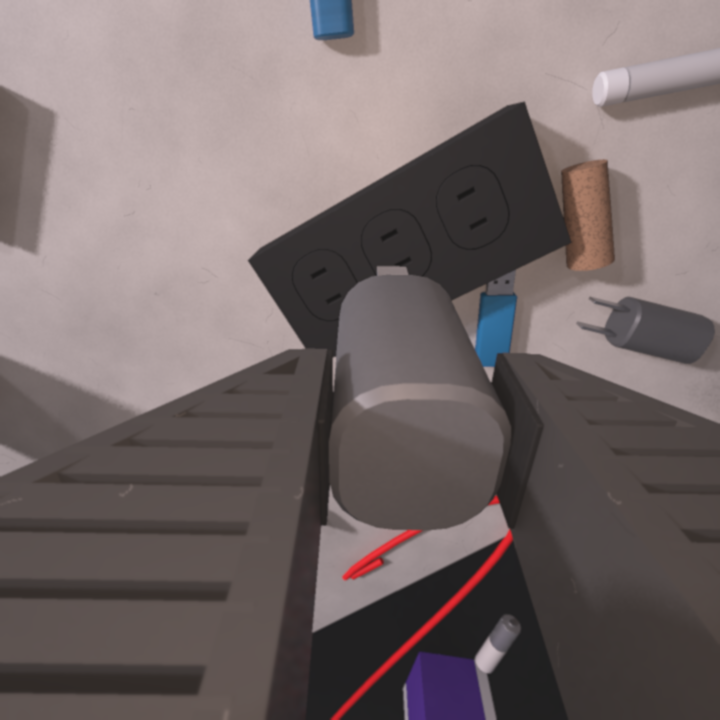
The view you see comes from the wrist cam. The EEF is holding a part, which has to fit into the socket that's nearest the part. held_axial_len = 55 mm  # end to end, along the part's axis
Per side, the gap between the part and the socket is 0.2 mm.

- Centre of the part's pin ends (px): (389, 296)
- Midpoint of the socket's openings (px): (396, 249)
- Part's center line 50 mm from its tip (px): (413, 441)
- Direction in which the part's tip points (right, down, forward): [0.00, -0.50, 0.87]
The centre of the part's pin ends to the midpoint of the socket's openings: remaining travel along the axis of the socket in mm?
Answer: Hard to tell when looking along the axis: roughly 75 to 95 mm. A side view would settle it.
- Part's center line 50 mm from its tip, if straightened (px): (401, 424)
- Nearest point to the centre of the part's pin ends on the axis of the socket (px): (413, 333)
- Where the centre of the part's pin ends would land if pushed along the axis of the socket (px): (382, 226)
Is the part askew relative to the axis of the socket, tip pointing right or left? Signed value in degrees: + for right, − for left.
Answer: -2
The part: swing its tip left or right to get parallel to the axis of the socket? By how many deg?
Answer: Right, 2°
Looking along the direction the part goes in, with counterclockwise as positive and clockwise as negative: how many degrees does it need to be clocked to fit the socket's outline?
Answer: 30°
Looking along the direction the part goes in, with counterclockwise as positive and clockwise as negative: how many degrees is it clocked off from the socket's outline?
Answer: -30°
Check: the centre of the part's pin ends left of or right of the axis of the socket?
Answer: Left
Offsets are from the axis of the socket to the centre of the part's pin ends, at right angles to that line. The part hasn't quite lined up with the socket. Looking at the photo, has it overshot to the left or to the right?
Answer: It has overshot to the left.
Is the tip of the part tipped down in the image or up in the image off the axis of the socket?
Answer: Up
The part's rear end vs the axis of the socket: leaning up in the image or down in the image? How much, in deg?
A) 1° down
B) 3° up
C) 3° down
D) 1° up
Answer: C
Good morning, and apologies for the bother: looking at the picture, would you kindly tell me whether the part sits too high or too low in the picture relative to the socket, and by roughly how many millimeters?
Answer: Too high, by 9 mm
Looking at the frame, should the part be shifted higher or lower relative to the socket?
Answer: Lower
